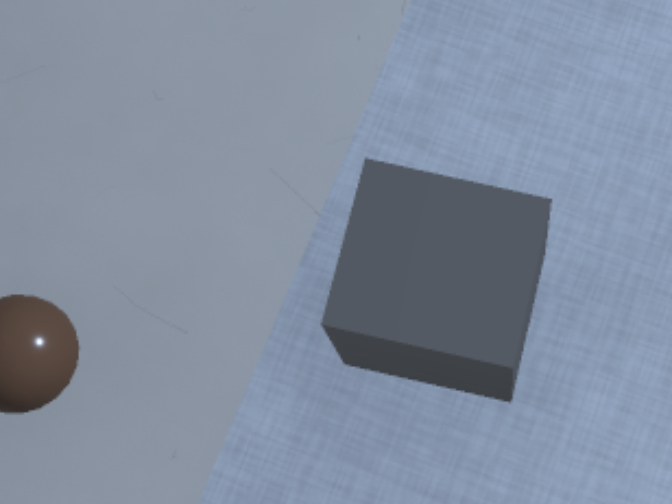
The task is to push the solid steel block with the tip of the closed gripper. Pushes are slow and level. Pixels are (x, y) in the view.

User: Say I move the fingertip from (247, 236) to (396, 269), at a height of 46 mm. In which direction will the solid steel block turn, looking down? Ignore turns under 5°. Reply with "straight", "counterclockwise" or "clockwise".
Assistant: straight
